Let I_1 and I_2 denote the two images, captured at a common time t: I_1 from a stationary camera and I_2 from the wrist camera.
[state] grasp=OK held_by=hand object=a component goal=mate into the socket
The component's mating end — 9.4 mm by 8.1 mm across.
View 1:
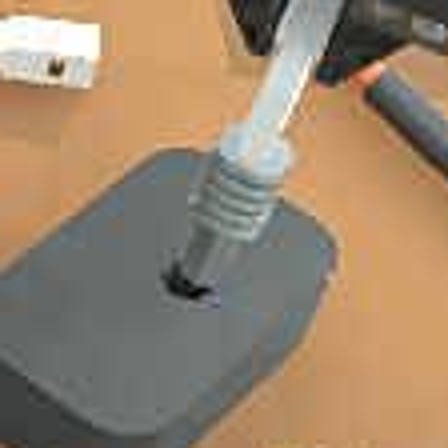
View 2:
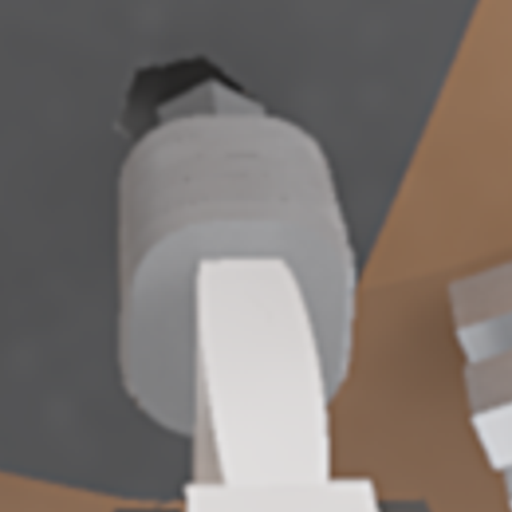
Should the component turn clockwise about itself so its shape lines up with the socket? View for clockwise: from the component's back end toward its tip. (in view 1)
yes

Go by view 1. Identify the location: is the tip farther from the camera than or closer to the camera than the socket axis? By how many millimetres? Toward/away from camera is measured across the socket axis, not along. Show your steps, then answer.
View 1: tip at [200, 274], socket at [186, 281]
View 2: tip at [209, 132], socket at [184, 113]
Let g be the gap along the axis, d the offset away from view 1's camera, and s the offset to the right in view 1
s ≈ 2.0 mm
In view 1 it looks 2.1 mm out along the axis: 0.73 g + 0.68 d = 2.1
In view 2 it looks 1.6 mm out along the axis: 0.55 g - 0.83 d - 0.08 s = 1.6
Solving: g = 3.0 mm, d = -0.1 mm
Answer: closer, 0.1 mm

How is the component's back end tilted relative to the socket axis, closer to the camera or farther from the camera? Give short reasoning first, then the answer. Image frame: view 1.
Tip at [200, 274]
50 mm back along its center line: [293, 61]
If it were straight, that would be at [268, 77]
The difference has a component of 26.0 px farther from the camera
At about 3.41 px/mm, that's 26.0 / 3.41 = 7.6 mm
Its back end leans asin(7.6 / 50) = 9° that way, so its tip points closer to the camera
Answer: farther

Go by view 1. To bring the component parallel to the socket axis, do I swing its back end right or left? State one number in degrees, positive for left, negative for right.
4

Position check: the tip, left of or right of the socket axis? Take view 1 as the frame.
right
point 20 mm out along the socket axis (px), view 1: [211, 208]
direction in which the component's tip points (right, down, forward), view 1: [-0.25, 0.73, 0.64]
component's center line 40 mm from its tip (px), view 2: [250, 415]
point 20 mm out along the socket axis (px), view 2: [182, 267]
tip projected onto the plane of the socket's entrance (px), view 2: [209, 111]
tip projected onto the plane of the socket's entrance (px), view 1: [196, 284]
